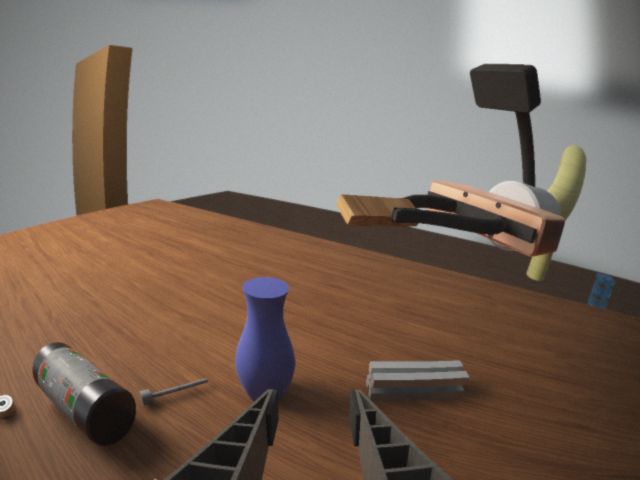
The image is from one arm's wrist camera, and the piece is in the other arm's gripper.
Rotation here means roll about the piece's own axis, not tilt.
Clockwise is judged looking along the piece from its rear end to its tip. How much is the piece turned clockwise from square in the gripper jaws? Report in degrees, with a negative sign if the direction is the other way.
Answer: -26
